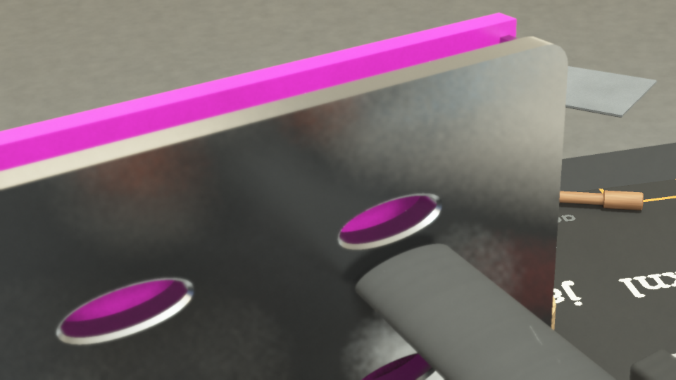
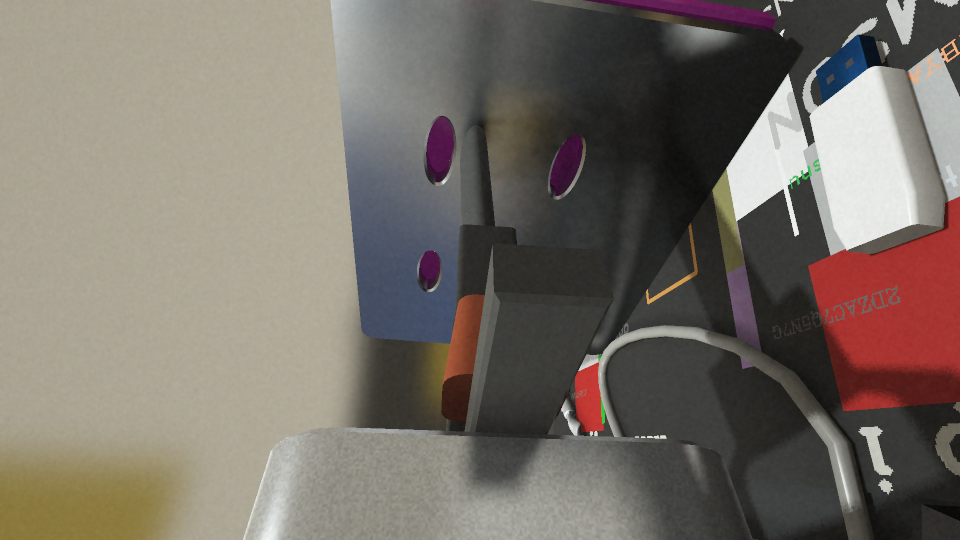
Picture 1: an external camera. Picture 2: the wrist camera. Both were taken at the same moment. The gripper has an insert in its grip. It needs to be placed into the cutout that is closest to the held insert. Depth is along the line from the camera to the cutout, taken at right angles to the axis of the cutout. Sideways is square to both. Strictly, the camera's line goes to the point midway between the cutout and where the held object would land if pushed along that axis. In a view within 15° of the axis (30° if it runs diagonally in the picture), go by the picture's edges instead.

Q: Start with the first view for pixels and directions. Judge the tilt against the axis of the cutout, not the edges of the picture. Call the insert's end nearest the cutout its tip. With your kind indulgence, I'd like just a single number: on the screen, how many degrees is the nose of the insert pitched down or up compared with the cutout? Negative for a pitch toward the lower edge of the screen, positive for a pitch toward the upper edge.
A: +1.7°
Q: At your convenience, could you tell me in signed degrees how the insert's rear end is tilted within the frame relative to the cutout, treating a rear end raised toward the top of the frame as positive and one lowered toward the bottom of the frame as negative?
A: -1.7°
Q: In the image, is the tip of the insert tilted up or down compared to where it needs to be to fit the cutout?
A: up
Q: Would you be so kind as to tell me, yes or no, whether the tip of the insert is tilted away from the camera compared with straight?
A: No
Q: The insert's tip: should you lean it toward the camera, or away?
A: away
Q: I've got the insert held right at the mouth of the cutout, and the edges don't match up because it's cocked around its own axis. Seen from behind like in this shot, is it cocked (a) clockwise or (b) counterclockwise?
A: b
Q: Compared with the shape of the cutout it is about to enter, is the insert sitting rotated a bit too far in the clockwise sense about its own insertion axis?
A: No
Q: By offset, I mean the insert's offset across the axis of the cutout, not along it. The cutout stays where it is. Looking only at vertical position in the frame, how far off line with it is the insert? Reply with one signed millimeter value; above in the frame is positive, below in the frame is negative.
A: -7 mm
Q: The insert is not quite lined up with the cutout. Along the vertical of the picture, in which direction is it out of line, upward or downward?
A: Downward
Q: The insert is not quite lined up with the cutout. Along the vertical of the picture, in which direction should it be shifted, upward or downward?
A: Upward
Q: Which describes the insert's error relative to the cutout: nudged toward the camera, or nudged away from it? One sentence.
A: It's nudged away from the camera.
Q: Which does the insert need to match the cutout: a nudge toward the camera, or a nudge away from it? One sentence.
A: It needs a nudge toward the camera.
